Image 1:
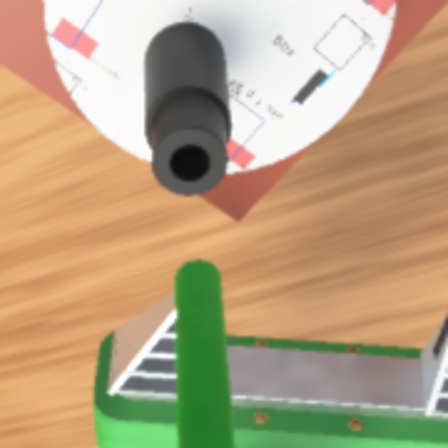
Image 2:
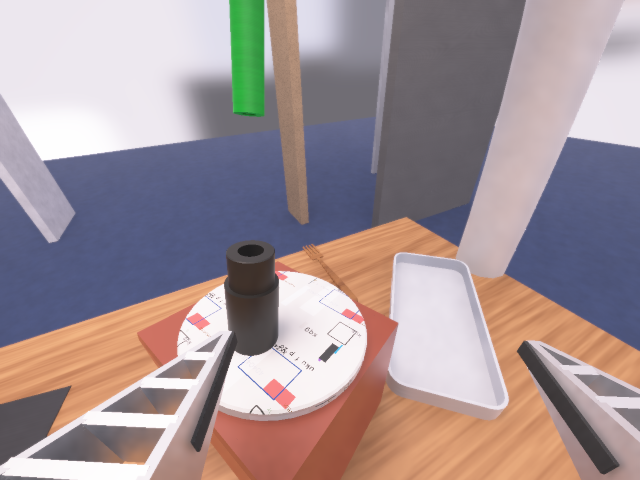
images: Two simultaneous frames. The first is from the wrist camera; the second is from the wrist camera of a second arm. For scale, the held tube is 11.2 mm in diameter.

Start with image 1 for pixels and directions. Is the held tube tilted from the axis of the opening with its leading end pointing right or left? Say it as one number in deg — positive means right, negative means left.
0
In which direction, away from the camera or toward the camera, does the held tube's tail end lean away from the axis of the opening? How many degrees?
toward, 7°
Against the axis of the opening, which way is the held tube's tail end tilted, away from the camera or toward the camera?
toward
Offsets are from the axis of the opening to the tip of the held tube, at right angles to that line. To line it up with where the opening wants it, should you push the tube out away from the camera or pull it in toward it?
Push out
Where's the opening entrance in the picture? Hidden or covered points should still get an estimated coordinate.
(190, 163)
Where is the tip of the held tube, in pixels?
(197, 280)
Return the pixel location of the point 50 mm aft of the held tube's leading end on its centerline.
(204, 419)
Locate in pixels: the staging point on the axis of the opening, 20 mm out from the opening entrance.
(192, 208)
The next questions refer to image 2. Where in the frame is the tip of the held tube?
(249, 114)
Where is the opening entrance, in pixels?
(250, 250)
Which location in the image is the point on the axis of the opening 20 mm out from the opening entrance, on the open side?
(249, 207)
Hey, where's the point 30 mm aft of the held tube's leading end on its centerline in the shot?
(247, 14)
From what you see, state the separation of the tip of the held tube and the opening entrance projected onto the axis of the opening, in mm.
54.3 mm
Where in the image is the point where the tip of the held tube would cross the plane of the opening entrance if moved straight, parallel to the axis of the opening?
(253, 245)
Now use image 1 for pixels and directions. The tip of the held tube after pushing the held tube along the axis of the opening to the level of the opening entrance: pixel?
(190, 147)
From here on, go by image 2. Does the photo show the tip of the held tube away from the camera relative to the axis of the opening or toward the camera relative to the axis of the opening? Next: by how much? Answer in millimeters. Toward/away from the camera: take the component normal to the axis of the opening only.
away, 4.6 mm
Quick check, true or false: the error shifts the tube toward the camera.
False
